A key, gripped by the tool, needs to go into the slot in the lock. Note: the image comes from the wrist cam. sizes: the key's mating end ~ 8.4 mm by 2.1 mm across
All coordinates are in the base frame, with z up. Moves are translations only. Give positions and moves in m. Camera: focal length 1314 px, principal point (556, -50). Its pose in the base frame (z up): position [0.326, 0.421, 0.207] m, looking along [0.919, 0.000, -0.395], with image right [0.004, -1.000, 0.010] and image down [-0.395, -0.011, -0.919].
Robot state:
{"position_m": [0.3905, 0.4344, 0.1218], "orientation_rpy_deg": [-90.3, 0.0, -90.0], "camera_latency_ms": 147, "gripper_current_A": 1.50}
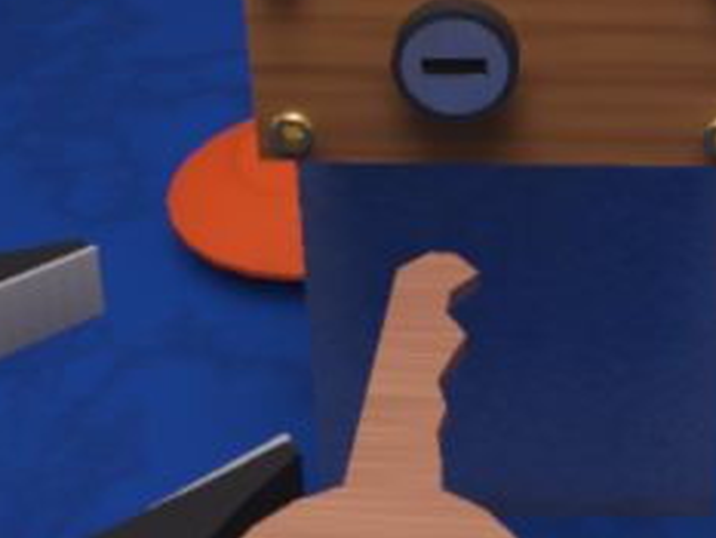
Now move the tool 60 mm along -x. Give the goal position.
[0.3305, 0.4344, 0.1218]

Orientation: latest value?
[-90.3, 0.0, -90.0]

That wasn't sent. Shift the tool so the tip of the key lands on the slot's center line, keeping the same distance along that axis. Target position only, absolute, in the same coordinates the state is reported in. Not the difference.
[0.3905, 0.4362, 0.1223]
